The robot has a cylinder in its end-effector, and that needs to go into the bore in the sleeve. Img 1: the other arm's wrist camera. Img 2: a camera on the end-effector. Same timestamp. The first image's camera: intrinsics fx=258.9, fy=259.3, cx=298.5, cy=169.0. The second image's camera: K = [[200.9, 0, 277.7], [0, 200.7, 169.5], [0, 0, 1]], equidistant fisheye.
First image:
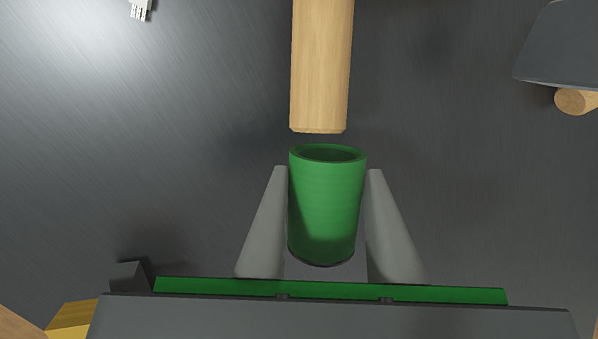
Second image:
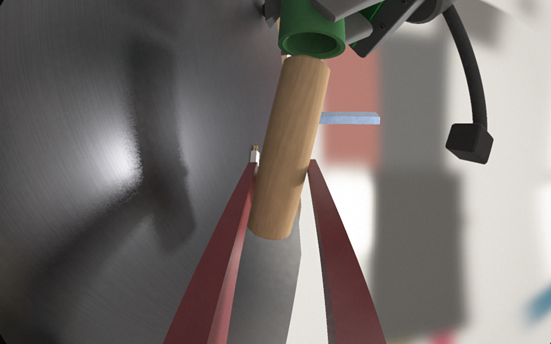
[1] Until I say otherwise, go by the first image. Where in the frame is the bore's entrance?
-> (327, 151)

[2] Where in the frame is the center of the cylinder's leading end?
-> (317, 132)

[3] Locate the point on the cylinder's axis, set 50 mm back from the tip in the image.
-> (322, 14)

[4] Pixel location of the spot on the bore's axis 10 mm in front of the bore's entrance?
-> (329, 130)

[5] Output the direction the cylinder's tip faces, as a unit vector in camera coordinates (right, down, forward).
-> [-0.04, 0.98, 0.18]

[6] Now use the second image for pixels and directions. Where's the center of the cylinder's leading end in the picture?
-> (307, 63)

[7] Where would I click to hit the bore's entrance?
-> (311, 46)

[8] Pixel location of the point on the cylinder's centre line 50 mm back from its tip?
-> (286, 151)

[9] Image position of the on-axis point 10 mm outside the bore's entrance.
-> (311, 62)

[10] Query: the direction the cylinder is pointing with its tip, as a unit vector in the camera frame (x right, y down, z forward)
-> [0.23, -0.96, -0.15]

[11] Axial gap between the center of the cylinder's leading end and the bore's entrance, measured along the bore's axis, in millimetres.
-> 9 mm

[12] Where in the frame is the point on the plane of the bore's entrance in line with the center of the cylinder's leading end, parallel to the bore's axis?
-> (308, 50)

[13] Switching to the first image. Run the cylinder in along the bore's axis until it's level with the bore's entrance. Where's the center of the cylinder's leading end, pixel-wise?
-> (316, 150)

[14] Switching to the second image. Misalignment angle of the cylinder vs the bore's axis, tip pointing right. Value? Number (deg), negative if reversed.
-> 9.3

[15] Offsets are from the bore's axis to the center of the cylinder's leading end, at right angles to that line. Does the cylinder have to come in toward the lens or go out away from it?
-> in

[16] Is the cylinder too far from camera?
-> Yes
